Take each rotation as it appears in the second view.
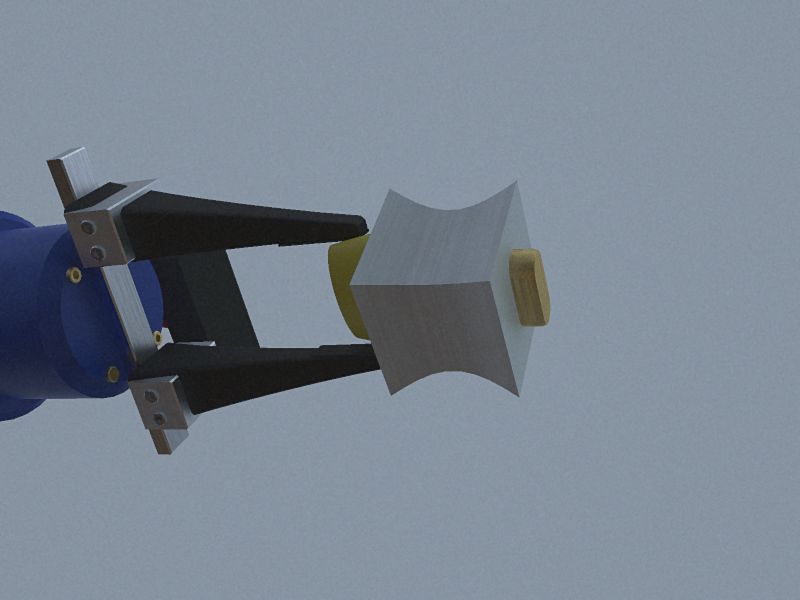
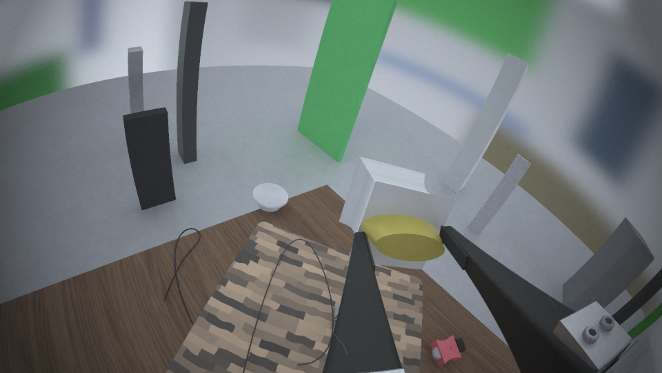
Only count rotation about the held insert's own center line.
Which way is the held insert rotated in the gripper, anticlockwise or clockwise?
Clockwise
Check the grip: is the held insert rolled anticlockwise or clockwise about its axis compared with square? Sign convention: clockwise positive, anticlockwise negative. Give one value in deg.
17
